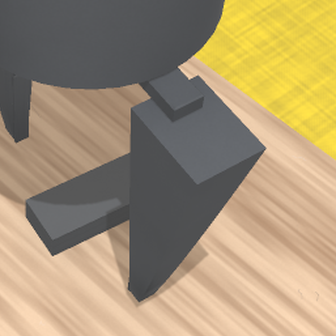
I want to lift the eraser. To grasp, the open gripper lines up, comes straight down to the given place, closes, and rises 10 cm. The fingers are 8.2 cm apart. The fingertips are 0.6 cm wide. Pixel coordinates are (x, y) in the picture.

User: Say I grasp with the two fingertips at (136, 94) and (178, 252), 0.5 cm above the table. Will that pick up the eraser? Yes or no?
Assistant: No
